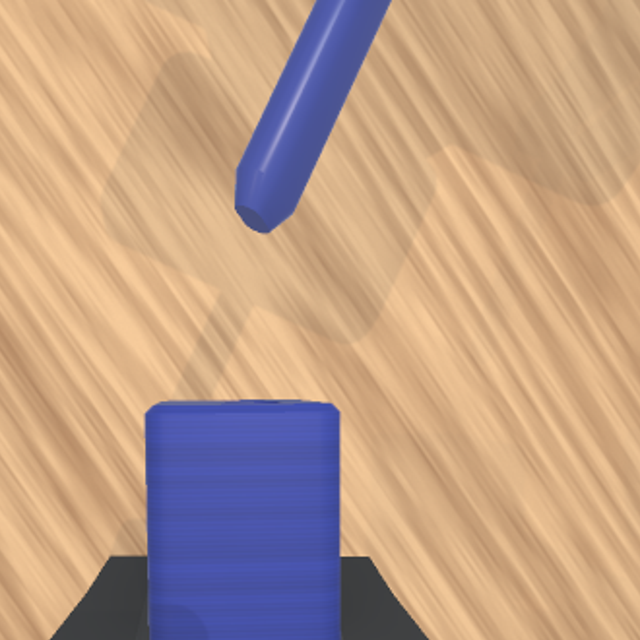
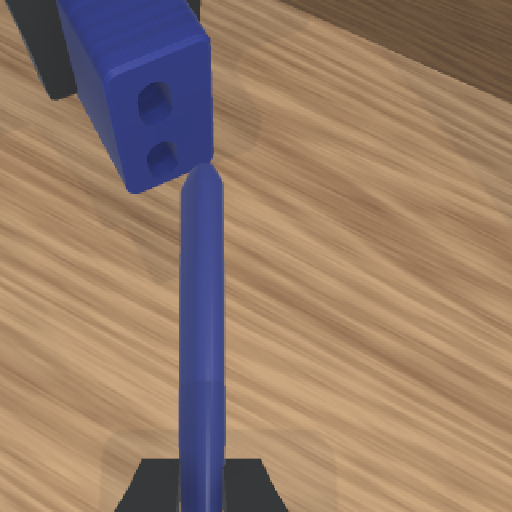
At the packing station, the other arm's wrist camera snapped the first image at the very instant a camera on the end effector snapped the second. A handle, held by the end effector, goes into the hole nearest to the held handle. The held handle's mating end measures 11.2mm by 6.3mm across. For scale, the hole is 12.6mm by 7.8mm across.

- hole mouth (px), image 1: (253, 402)
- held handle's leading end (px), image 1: (252, 219)
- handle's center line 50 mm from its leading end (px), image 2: (201, 418)

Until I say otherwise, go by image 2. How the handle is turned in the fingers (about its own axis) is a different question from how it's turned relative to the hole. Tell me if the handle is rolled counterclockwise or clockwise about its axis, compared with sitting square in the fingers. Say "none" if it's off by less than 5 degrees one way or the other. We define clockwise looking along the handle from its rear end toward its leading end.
clockwise
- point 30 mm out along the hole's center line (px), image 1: (251, 175)

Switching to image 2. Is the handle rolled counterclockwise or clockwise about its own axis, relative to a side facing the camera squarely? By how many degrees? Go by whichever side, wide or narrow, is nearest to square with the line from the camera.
clockwise, 30 degrees

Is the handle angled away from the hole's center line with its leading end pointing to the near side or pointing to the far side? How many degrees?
near side, 3 degrees

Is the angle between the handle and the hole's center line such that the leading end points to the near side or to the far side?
near side
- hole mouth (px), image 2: (154, 104)
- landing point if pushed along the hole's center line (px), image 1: (254, 403)

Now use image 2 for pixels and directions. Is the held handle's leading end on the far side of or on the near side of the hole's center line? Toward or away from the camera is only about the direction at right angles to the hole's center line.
near side

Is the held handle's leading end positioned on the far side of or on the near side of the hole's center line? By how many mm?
near side, 4 mm

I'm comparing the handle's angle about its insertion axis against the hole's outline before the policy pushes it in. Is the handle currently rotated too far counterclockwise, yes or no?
No.

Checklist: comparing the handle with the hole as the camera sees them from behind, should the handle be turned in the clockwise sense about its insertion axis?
No
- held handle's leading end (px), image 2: (201, 170)
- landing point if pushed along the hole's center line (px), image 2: (153, 88)
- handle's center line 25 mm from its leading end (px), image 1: (330, 52)
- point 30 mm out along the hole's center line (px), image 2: (215, 209)
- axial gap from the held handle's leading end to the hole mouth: 23 mm

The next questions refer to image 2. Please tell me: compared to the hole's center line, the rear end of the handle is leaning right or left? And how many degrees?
left, 27 degrees

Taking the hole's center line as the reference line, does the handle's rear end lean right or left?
left

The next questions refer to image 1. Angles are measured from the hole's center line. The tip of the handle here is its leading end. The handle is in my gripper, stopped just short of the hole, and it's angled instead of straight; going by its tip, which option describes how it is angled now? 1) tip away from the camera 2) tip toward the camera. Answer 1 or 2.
2

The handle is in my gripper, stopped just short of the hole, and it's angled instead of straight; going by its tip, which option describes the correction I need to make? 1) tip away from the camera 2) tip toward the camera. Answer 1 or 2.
1
